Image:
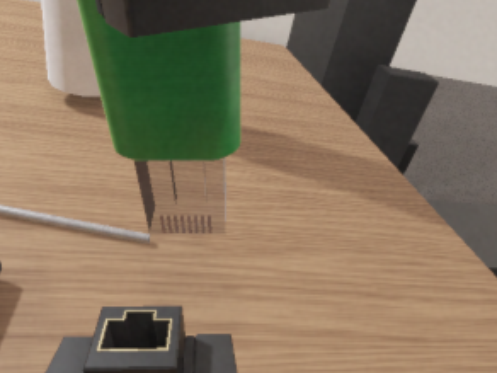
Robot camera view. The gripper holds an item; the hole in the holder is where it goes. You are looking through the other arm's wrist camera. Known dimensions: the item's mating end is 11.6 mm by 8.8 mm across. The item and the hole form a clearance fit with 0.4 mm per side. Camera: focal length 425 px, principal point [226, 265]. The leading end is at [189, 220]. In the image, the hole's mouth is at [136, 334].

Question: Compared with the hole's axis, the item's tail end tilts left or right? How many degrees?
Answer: 3° left
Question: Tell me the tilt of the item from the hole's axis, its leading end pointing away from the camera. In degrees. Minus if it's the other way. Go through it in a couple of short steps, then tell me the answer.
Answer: If it were straight, the item would be seen about 57° from end-on
It's seen about 48° from end-on
Its tail end leans 57 - 48 = 9° toward the camera, so its leading end points away from the camera
=> 9
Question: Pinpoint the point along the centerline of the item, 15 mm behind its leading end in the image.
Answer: [179, 135]
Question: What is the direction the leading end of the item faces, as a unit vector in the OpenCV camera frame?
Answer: [0.02, 0.66, 0.75]
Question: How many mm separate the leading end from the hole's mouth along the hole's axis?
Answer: 23.9 mm
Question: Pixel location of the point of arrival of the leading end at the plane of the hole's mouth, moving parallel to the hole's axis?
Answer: [197, 324]
